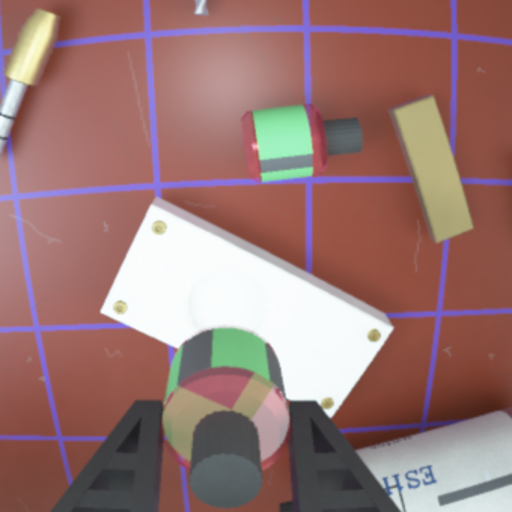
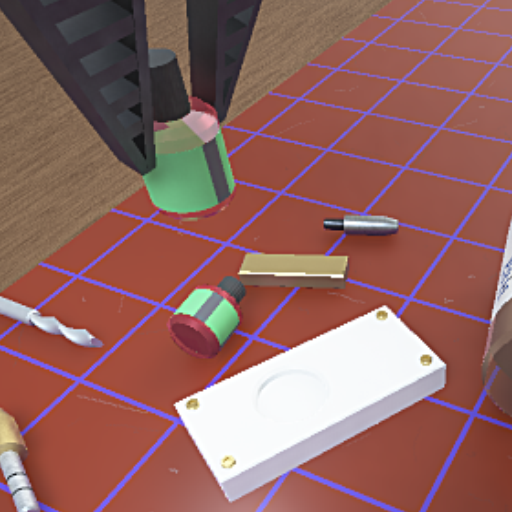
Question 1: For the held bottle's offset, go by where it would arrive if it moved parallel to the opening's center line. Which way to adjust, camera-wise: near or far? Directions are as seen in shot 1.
Far.
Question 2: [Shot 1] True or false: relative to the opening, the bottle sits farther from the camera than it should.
False
